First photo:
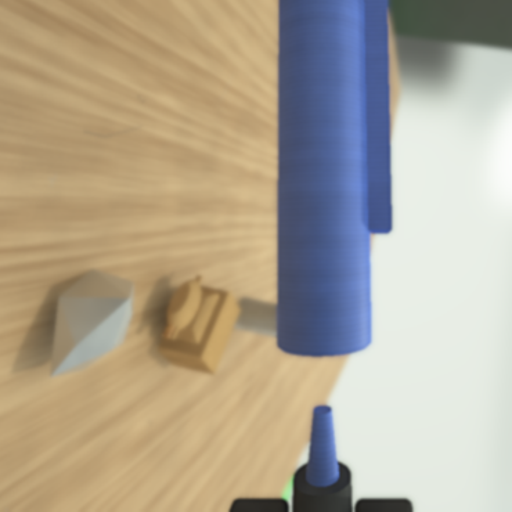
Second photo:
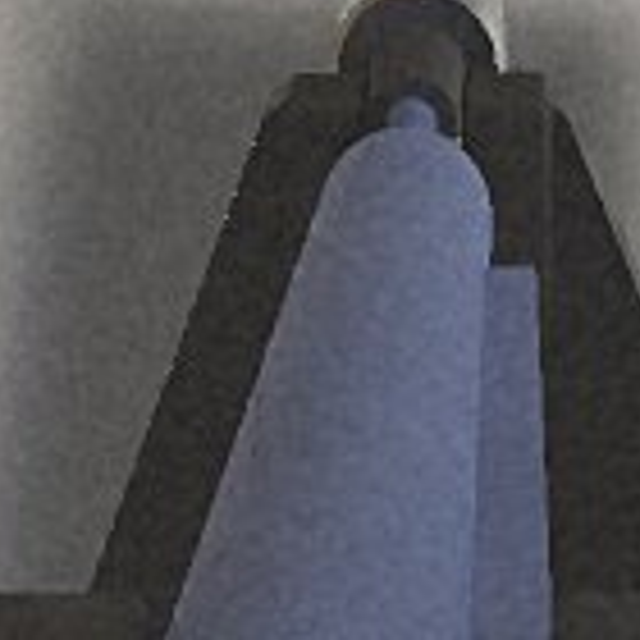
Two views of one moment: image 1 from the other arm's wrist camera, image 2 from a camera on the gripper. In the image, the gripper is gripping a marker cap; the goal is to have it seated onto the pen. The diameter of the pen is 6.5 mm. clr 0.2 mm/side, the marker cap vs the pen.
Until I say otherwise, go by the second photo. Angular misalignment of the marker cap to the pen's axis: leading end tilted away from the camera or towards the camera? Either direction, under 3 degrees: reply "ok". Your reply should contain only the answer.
away
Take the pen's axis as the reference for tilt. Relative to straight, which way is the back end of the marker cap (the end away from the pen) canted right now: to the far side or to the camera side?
Camera side
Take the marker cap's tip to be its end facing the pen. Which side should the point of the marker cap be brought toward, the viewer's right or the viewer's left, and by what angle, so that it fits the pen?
The viewer's left, 2°
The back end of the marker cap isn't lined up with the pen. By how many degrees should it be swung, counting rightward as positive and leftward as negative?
+2°
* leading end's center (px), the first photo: (324,345)
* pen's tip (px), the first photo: (322,409)
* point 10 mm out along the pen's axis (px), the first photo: (322,307)
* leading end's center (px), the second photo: (405,214)
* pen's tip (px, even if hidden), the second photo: (407,166)
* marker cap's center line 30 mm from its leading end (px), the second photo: (352,503)
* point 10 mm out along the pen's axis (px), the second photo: (398,245)
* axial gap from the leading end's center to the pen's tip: 6 mm
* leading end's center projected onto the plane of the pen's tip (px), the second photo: (410,166)
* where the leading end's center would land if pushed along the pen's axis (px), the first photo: (324,409)
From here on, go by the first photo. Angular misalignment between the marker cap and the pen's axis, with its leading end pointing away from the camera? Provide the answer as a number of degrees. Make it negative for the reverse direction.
-6
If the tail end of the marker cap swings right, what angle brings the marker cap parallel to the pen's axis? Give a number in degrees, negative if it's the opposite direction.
0
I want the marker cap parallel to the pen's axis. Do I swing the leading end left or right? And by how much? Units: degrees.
0 degrees
